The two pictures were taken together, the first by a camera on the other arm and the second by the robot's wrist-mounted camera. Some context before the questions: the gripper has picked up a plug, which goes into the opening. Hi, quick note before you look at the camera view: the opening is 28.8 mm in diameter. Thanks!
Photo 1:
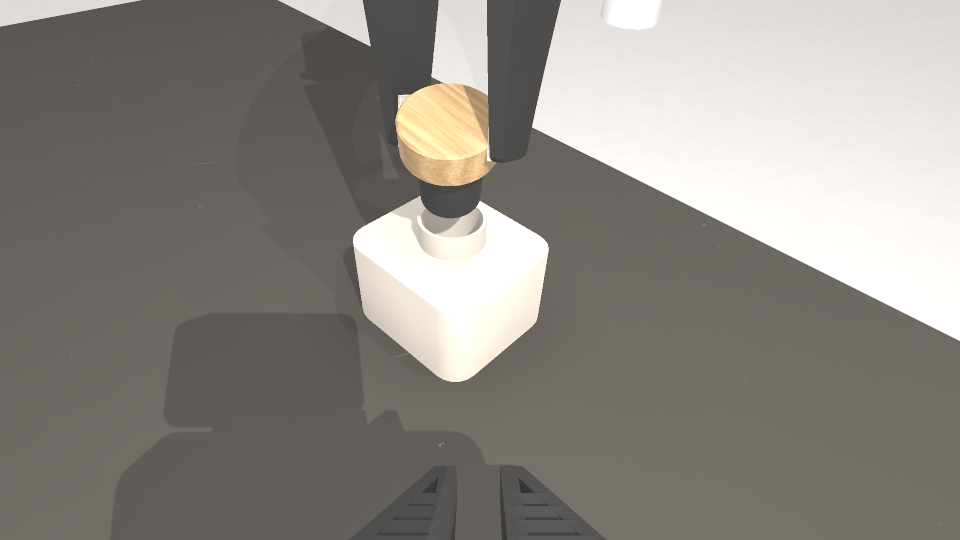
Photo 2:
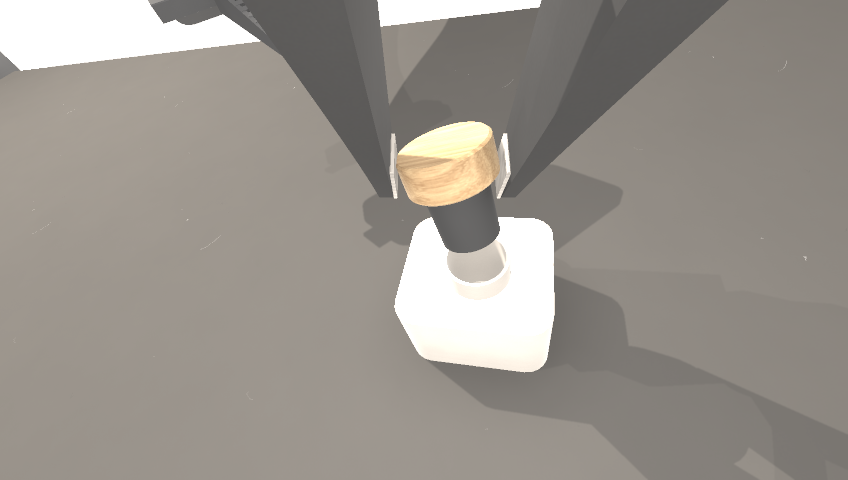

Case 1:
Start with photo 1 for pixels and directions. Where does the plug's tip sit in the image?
(450, 193)
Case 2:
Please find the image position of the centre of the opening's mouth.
(452, 217)
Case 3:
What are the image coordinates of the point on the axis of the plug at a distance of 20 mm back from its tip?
(449, 163)
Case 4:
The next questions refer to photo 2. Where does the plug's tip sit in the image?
(470, 233)
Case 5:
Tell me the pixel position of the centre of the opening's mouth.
(476, 257)
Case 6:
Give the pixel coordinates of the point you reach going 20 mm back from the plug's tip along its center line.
(458, 197)
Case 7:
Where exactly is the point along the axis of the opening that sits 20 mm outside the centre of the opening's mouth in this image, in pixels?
(472, 231)
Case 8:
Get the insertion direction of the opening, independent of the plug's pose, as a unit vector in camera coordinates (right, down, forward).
[0.20, 0.62, 0.76]
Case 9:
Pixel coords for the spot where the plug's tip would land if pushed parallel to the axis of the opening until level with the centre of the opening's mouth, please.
(474, 253)
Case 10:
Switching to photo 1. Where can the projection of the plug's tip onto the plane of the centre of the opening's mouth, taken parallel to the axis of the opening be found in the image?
(450, 221)
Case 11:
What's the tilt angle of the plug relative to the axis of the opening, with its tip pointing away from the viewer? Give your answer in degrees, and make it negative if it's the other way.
17
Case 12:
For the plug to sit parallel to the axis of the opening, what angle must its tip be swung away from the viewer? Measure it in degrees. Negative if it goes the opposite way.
-17
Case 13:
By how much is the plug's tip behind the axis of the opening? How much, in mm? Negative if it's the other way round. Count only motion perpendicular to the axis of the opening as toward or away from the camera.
-2.6
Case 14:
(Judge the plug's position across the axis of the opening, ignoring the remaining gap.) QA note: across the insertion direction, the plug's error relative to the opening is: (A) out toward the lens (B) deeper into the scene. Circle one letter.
A
